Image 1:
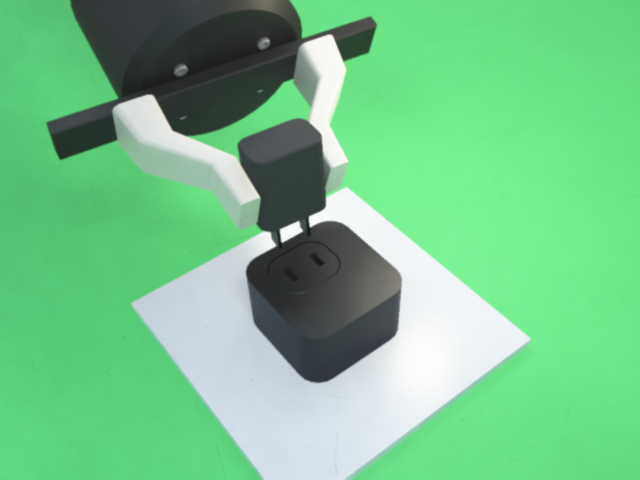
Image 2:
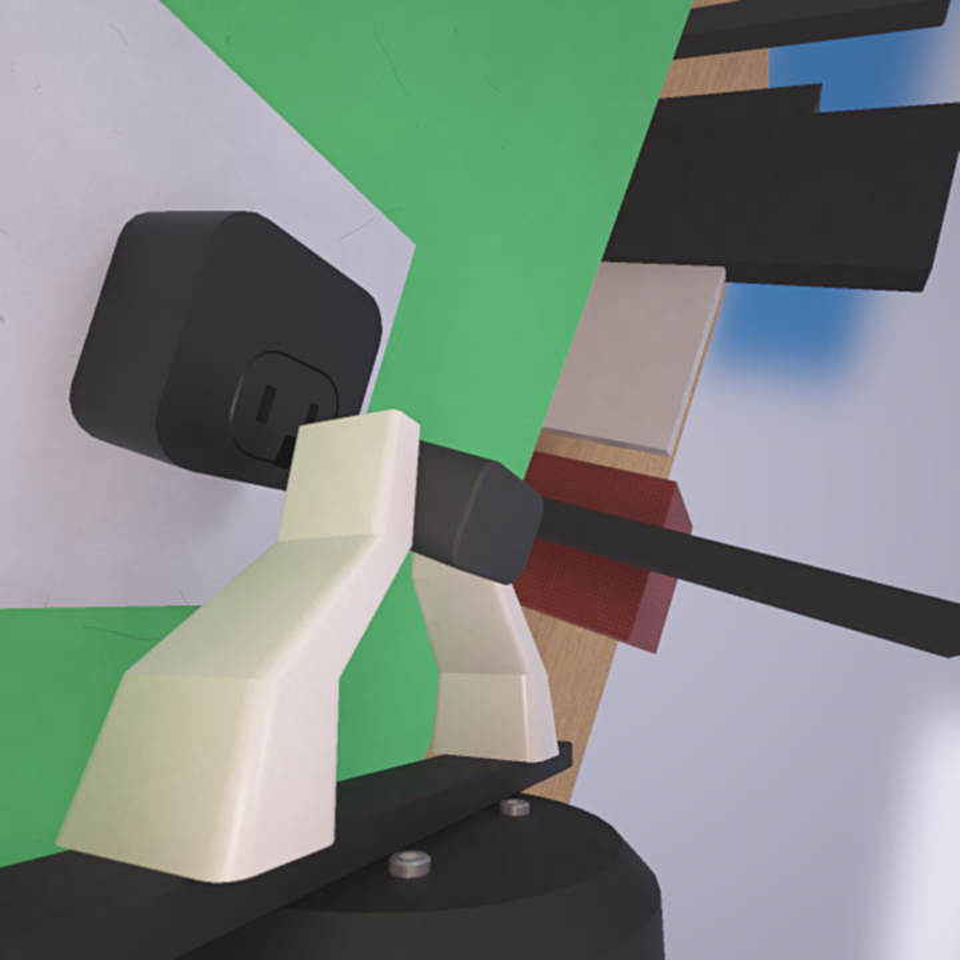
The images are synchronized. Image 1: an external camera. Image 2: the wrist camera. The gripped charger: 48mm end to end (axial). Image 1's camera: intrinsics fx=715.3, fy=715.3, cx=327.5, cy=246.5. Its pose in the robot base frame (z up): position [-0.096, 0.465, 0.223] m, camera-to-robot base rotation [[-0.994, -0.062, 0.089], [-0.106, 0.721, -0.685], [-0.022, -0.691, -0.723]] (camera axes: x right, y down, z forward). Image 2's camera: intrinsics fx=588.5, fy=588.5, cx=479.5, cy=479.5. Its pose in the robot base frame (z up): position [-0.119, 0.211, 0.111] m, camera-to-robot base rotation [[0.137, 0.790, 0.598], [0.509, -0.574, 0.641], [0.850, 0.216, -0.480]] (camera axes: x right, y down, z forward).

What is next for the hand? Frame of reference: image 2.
Swing the gripped charger's back end 2° up in the image, pivoting on its tip. Roll it 7° counterclockwise, as seen from its back end. Move the gripped charger 8.9 mm up in the image and 1.3 mm away from the camera. Then guide it straight in.
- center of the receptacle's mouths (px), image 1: (303, 266)
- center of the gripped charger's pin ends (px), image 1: (291, 238)
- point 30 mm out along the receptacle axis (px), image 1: (300, 211)
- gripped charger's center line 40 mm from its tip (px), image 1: (281, 156)
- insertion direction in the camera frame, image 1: [0.02, 0.69, 0.72]
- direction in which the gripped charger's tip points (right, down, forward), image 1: [0.05, 0.71, 0.70]
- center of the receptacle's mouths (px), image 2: (289, 412)
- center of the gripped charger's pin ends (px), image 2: (302, 460)
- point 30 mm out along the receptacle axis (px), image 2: (400, 438)
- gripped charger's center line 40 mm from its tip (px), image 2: (466, 516)
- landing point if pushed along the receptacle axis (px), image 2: (273, 452)
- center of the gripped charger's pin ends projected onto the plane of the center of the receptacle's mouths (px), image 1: (292, 252)

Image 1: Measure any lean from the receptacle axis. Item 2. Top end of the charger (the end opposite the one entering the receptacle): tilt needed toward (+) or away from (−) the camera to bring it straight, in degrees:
2°
